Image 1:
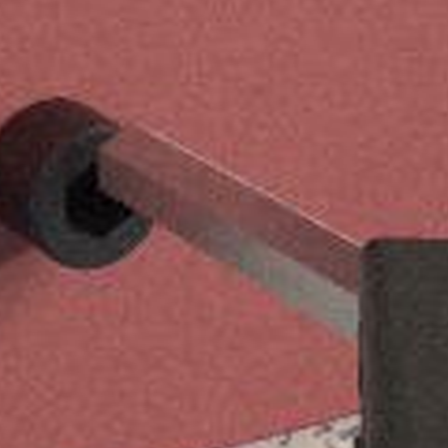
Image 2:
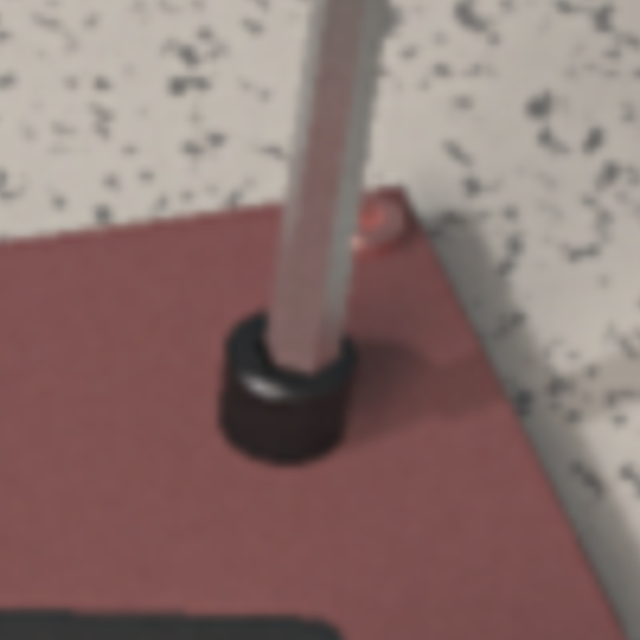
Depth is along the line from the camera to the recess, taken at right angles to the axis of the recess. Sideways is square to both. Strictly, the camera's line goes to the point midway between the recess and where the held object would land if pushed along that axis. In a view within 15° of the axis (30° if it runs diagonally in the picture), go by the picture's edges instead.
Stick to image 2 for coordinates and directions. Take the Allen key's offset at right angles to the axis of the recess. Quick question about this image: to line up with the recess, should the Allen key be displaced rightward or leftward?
It should be displaced leftward.
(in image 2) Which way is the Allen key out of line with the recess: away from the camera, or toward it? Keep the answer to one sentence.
It is out of line toward the camera.
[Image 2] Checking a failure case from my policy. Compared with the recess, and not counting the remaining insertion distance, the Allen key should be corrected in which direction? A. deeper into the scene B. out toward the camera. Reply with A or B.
A
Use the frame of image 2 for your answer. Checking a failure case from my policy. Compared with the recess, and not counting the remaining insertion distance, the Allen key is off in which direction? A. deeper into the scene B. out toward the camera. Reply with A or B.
B
